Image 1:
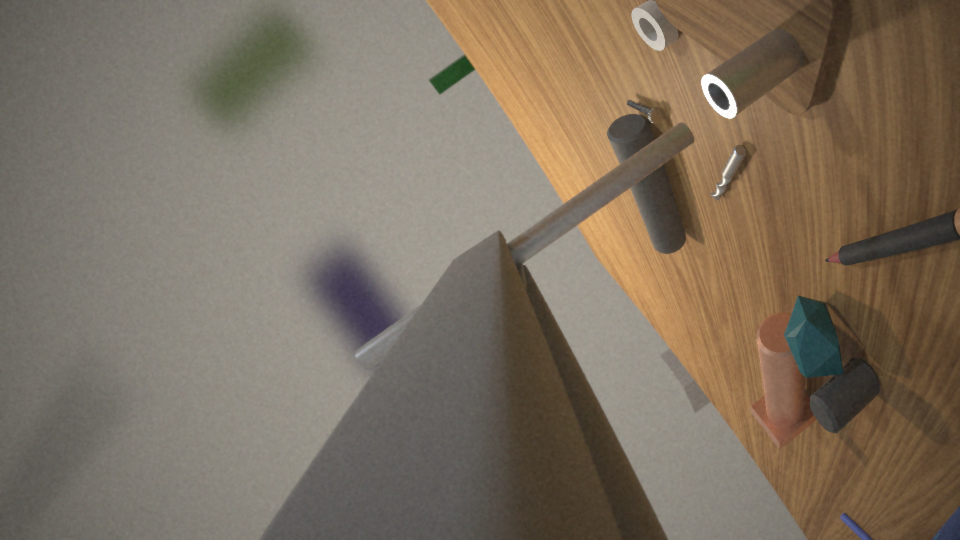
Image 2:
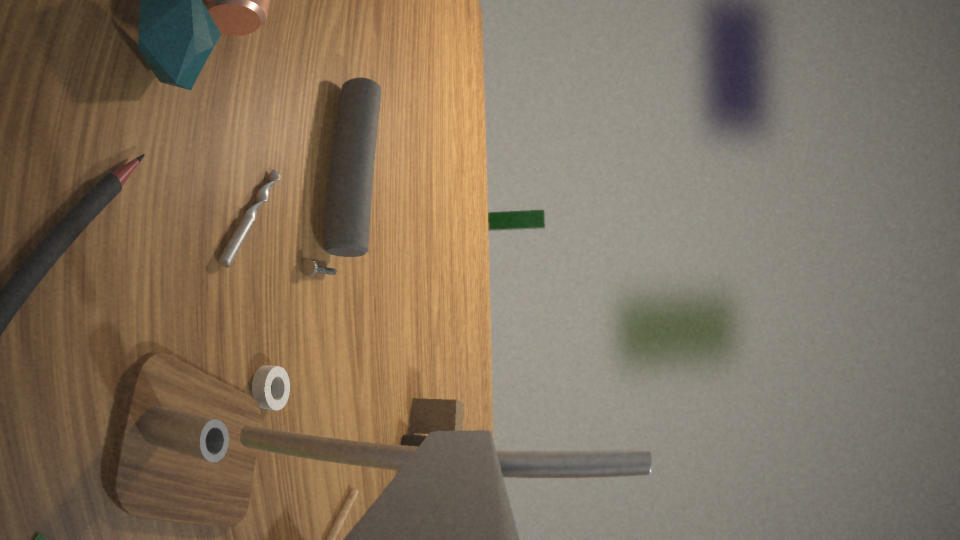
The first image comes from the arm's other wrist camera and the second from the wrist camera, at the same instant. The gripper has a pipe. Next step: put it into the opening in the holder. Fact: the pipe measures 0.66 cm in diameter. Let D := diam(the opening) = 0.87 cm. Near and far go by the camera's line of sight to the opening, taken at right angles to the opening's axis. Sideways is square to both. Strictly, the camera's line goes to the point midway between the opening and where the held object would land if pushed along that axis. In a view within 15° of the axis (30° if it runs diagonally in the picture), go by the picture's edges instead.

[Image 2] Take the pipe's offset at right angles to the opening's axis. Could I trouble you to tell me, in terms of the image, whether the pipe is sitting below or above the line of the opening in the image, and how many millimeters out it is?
Above, 3.5 mm

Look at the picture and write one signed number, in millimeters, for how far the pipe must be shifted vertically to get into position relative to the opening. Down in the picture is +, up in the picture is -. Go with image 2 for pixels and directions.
+3.5 mm

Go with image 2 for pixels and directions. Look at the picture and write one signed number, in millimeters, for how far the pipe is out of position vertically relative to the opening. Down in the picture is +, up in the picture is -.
-3.5 mm
